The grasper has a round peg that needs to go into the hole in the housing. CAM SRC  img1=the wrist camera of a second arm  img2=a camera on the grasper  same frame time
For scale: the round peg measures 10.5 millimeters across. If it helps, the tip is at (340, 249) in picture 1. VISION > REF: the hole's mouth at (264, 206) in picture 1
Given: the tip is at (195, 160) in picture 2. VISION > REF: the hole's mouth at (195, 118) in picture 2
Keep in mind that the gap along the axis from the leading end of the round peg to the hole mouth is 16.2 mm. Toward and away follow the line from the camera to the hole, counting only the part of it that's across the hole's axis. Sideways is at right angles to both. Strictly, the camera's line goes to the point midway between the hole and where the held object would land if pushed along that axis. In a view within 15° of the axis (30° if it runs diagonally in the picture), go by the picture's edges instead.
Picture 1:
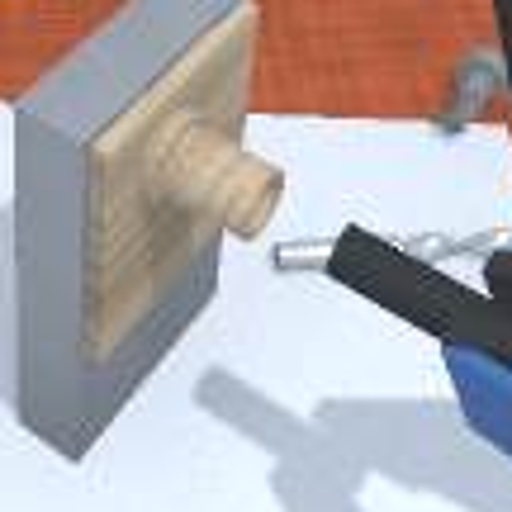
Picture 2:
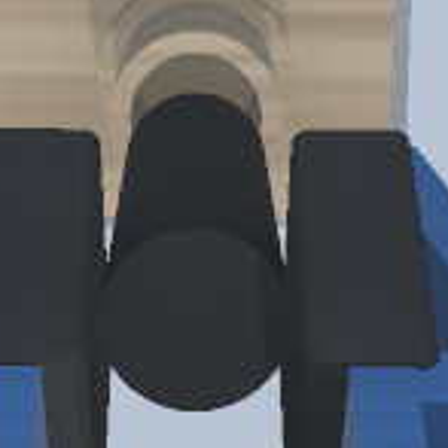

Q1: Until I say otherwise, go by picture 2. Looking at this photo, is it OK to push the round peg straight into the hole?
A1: Yes. It's lined up and straight, so slide it straight in.

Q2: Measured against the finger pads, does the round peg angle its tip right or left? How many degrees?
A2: 0°
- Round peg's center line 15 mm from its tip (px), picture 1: (413, 291)
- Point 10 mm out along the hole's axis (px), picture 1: (310, 232)
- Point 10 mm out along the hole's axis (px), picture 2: (195, 144)
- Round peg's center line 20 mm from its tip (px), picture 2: (195, 235)
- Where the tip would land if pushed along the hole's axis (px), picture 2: (195, 116)
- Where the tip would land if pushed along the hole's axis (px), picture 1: (264, 206)
